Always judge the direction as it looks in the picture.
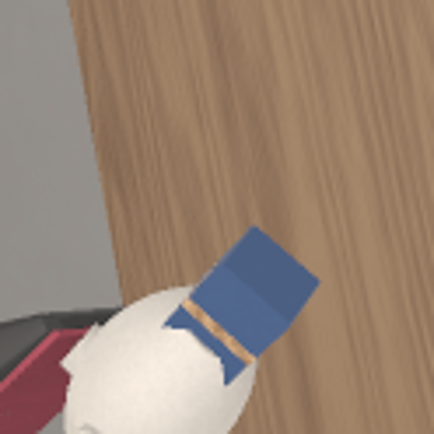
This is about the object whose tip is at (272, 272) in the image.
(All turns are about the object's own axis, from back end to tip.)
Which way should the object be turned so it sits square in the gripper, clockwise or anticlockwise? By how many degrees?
clockwise, 29.1 degrees
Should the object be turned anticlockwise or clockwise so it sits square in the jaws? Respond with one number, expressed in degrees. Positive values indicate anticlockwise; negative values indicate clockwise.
-29.1
